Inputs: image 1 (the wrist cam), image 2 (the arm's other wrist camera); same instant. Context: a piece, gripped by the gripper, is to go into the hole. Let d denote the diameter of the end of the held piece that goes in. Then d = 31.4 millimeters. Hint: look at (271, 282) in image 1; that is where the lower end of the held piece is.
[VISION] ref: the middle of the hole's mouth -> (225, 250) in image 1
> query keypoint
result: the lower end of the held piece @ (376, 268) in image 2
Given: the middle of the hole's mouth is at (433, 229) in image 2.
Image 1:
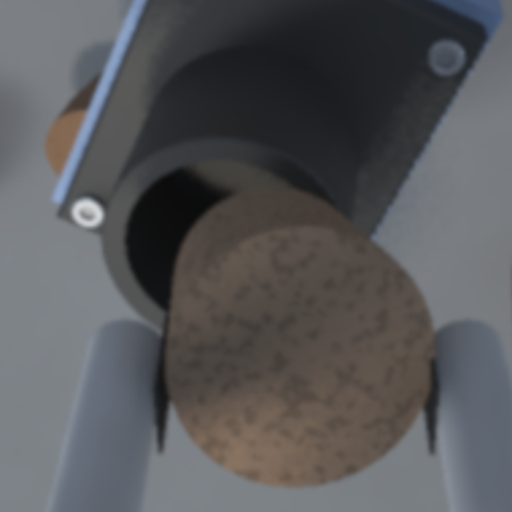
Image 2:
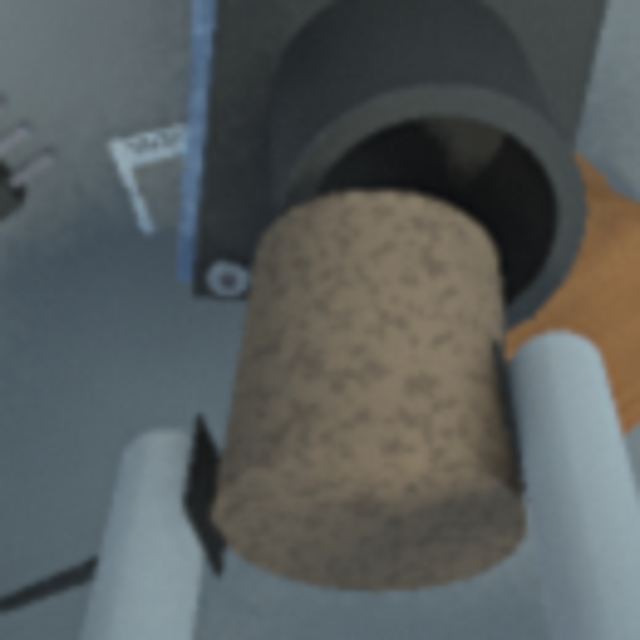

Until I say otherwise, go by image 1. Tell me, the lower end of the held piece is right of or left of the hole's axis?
right
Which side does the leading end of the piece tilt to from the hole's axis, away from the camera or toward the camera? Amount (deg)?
away, 20°
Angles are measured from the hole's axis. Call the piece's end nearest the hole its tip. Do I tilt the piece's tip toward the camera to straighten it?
Yes.
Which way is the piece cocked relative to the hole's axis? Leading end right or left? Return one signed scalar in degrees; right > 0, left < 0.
-8
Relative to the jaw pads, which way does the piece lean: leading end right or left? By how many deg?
left, 8°
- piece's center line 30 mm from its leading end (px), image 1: (298, 348)
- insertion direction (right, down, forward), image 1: [0.08, -0.46, 0.88]
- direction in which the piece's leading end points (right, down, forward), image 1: [-0.13, -0.17, 0.98]
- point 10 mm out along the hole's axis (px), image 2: (444, 271)
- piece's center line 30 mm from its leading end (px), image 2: (370, 491)
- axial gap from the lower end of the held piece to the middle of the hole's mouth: 6.6 mm
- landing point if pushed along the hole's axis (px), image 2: (371, 240)
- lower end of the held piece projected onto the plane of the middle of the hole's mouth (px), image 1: (276, 258)
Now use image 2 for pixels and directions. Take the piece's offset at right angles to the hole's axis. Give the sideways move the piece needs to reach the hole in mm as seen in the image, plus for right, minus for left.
+8.0 mm
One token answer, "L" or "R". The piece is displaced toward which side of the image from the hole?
L
